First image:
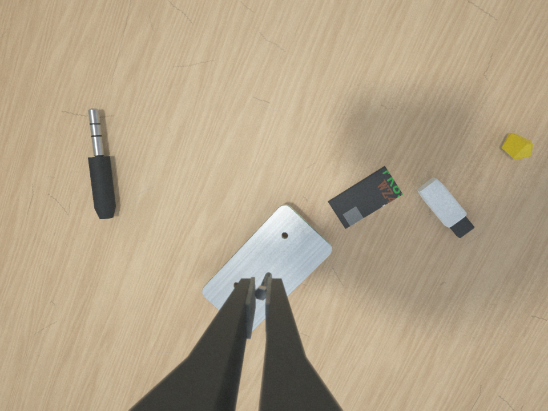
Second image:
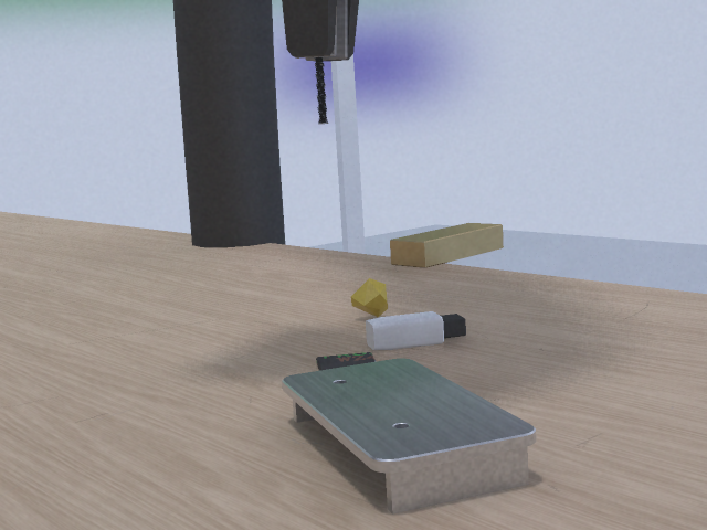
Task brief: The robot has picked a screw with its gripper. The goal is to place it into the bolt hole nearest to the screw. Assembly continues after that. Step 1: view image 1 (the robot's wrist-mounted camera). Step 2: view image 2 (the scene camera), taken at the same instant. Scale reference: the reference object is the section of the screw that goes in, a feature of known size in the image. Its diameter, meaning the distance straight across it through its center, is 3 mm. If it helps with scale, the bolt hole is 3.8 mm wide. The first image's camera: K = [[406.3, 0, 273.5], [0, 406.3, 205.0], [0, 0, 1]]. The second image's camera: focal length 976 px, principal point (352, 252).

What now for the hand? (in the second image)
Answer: It's lined up and straight, so push it straight in.
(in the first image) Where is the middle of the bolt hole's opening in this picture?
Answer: (284, 235)
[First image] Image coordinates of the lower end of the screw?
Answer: (268, 275)
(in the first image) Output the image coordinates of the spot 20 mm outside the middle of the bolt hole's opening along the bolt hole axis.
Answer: (281, 243)
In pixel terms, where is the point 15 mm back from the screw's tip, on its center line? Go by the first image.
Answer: (263, 287)
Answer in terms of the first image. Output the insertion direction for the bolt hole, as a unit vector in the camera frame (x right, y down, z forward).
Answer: [0.12, -0.16, 0.98]
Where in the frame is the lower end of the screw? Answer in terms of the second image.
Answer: (323, 123)
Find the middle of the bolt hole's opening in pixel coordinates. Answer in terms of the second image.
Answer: (340, 381)
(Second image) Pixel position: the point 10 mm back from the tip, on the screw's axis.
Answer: (320, 87)
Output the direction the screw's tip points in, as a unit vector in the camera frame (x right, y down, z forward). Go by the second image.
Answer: [0.06, 0.99, 0.15]
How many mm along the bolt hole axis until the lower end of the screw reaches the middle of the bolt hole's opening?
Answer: 74 mm
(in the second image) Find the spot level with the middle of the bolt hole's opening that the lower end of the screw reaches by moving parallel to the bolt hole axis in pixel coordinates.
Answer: (340, 381)
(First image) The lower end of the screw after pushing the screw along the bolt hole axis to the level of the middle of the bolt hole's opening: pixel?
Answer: (284, 235)
